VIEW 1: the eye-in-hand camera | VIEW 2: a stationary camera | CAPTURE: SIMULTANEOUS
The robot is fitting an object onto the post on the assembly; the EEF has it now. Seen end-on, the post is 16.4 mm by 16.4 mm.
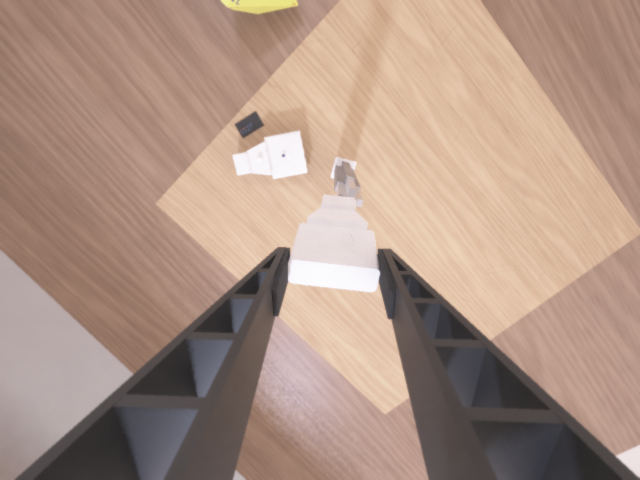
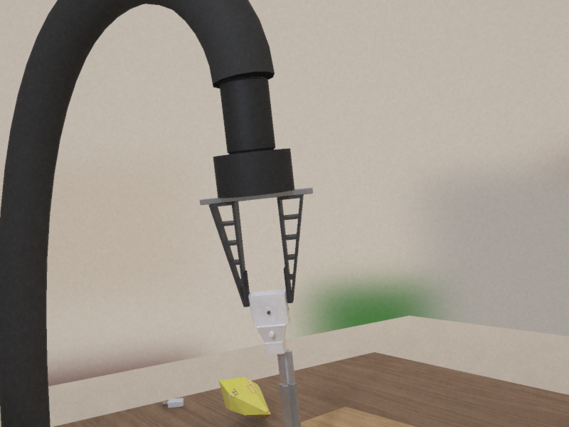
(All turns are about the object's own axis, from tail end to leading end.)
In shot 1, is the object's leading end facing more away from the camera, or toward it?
Away

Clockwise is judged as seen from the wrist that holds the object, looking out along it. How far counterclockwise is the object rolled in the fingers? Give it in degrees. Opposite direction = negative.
-5

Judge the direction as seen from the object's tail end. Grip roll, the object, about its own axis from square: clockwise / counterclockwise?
Clockwise

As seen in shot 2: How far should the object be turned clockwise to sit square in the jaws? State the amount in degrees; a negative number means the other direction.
-5
